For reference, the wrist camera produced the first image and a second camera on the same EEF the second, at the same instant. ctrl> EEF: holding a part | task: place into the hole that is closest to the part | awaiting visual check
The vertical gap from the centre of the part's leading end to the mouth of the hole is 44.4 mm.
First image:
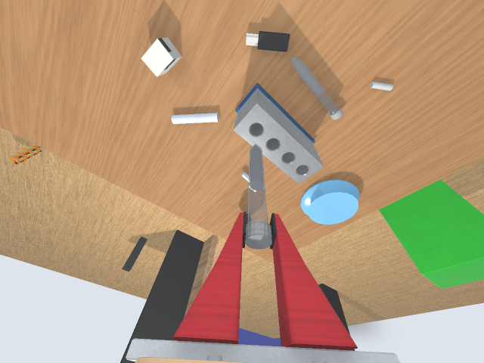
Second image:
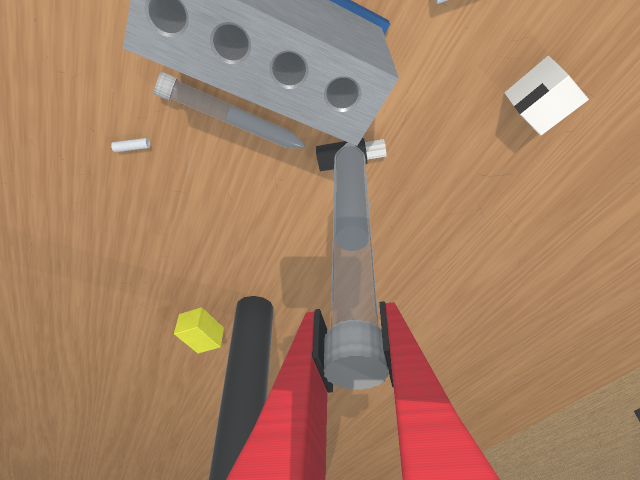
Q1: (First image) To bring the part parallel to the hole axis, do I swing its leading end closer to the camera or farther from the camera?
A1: farther
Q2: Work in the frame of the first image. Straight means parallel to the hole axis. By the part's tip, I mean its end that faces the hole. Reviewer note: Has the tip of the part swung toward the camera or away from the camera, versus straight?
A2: The tip has swung 3° toward the camera.
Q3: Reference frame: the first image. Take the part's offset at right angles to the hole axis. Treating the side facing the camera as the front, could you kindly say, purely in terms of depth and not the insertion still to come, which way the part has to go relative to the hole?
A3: Toward the back
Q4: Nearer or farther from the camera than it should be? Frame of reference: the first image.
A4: nearer
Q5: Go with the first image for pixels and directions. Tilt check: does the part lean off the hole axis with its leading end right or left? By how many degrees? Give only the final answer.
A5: left, 2°
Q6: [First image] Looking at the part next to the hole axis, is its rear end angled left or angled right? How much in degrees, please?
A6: right, 2°
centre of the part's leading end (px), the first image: (255, 145)
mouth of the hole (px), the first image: (256, 130)
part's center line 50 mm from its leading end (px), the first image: (256, 176)
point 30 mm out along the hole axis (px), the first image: (255, 141)
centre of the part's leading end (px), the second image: (349, 145)
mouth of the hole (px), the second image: (342, 94)
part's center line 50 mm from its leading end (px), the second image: (351, 217)
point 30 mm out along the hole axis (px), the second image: (345, 124)
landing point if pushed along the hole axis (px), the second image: (344, 98)
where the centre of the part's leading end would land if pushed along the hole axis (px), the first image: (256, 128)
